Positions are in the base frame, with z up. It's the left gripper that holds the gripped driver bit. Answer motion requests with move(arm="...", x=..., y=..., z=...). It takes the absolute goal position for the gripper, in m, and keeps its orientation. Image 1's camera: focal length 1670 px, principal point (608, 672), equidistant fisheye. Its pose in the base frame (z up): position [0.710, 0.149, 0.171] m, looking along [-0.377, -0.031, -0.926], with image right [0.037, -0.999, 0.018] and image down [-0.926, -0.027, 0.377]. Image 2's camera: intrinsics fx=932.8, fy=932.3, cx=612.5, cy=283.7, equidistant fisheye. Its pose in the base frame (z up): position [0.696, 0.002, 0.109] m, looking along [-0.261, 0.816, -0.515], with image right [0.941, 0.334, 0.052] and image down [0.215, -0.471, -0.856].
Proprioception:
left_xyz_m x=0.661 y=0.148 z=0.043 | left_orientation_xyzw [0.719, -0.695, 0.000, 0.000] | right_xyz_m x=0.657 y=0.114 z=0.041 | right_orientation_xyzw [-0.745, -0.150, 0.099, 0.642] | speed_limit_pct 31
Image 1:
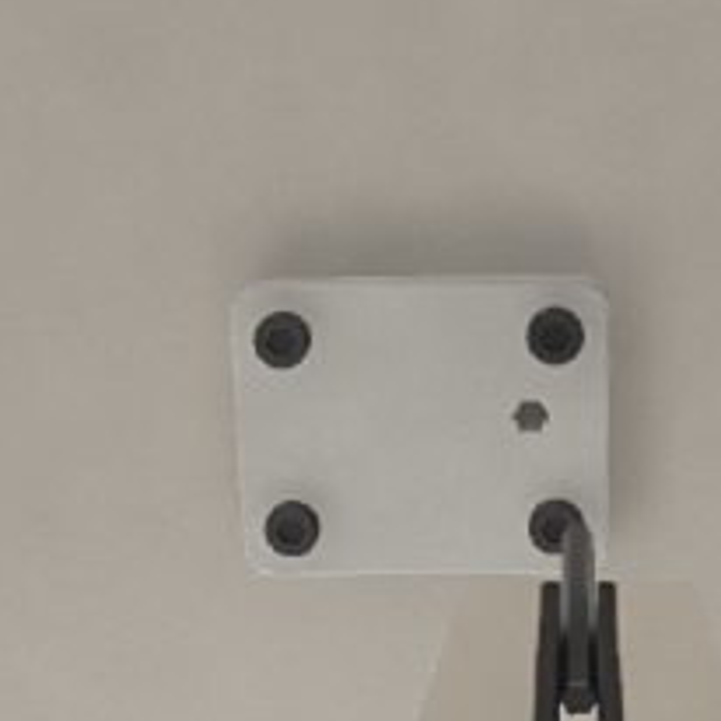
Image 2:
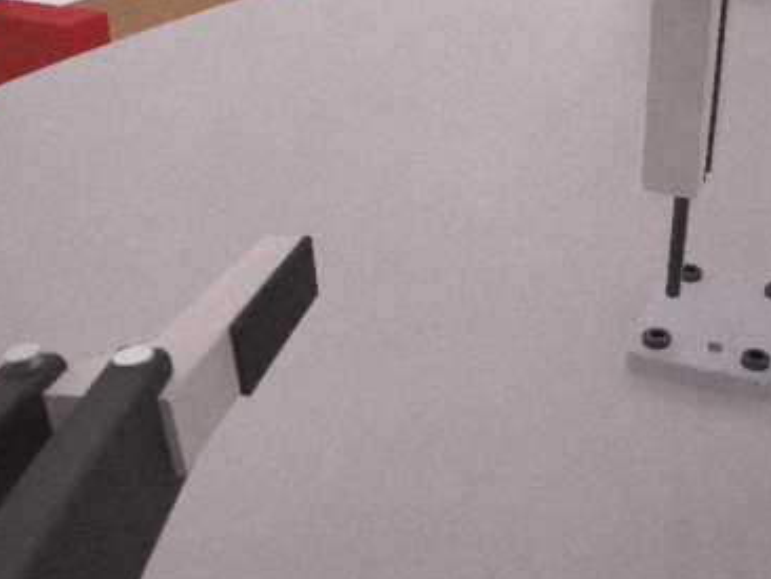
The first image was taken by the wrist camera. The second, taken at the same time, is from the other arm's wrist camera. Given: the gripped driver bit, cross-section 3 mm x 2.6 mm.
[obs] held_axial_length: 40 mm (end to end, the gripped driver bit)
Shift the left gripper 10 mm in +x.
move(arm="left", x=0.671, y=0.148, z=0.043)
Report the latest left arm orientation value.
[0.719, -0.695, 0.000, 0.000]
